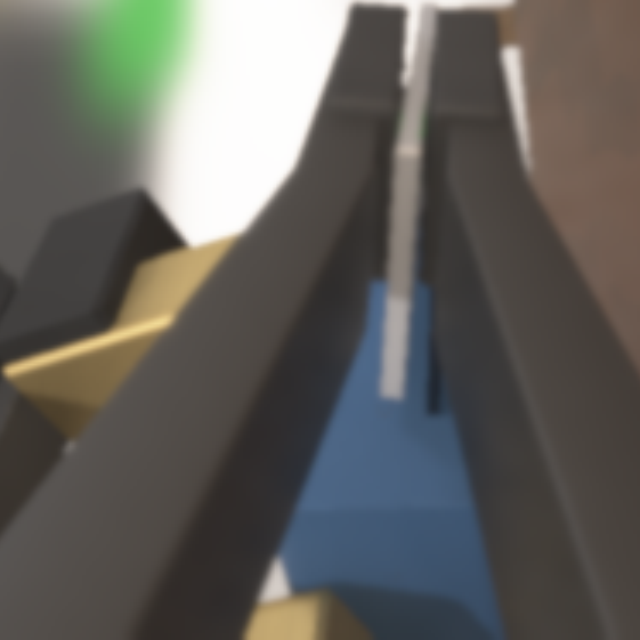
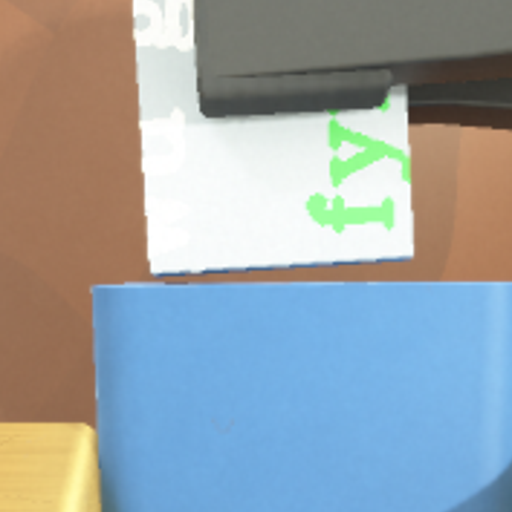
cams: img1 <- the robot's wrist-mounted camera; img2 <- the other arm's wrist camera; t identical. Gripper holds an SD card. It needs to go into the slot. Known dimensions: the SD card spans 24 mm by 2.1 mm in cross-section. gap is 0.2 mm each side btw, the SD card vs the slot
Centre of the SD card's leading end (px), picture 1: (403, 296)
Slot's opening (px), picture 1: (440, 306)
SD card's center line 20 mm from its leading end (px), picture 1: (413, 159)
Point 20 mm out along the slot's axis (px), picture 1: (421, 176)
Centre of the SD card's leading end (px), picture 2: (281, 267)
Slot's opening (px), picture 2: (283, 283)
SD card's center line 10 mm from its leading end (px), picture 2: (275, 155)
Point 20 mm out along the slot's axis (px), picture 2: (283, 56)
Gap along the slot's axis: 1.4 mm
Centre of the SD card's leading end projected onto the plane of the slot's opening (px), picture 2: (281, 283)
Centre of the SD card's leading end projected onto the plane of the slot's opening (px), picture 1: (405, 305)
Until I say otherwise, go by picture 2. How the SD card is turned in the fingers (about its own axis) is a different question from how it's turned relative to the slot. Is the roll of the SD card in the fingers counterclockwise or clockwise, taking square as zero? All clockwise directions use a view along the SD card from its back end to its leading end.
Clockwise
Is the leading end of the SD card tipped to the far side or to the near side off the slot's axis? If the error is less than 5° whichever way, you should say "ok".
Near side
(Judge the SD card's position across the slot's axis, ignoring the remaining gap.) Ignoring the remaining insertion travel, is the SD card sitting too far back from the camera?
No.
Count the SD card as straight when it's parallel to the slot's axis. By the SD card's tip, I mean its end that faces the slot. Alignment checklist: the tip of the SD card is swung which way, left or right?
right
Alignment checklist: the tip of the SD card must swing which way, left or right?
left
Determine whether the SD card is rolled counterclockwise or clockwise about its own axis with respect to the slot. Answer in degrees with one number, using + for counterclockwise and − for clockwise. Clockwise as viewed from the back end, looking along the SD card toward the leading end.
-2
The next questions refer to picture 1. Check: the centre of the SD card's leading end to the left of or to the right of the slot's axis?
Left
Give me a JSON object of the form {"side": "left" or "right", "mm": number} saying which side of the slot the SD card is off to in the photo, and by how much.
{"side": "left", "mm": 4.0}
